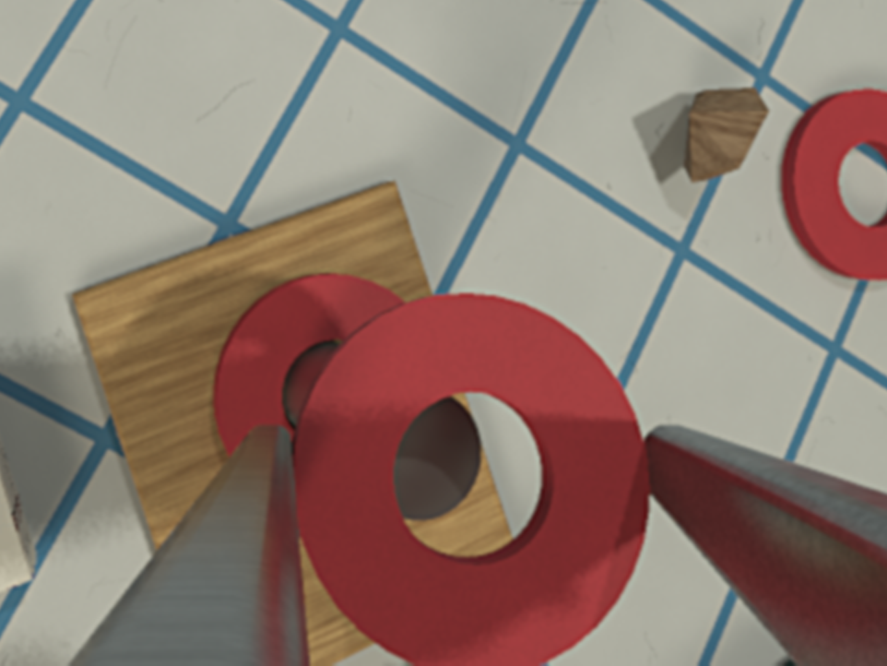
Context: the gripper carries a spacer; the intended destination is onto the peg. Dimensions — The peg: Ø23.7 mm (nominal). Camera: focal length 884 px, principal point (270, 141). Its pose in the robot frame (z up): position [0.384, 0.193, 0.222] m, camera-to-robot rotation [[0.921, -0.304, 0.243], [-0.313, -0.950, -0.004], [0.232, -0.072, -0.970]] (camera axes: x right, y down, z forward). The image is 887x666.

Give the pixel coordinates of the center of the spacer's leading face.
(464, 471)
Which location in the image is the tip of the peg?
(423, 454)
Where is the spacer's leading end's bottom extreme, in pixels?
(473, 663)
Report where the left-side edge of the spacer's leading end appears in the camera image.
(289, 479)
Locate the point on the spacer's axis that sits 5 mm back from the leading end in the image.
(473, 476)
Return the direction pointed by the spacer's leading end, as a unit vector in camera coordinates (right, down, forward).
[-0.08, 0.20, 0.98]
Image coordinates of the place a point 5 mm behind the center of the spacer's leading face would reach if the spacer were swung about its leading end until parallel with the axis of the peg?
(478, 480)
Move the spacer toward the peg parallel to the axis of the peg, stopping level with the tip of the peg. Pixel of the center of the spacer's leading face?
(421, 444)
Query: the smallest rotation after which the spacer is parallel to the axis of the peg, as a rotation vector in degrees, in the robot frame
[10, 6, 0]
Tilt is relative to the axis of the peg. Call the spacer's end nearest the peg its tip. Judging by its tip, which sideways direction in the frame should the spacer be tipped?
Left
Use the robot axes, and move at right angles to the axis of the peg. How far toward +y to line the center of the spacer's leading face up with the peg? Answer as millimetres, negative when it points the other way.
-2
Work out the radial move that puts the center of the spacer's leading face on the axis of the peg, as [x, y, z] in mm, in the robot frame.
[-0.4, -1.9, 0.0]
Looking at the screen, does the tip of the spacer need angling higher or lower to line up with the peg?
Higher
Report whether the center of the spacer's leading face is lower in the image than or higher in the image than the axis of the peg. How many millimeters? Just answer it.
2 mm higher
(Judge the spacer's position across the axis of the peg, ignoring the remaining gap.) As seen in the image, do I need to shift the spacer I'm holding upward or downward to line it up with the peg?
downward
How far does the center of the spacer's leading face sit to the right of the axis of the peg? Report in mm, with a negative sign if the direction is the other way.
0
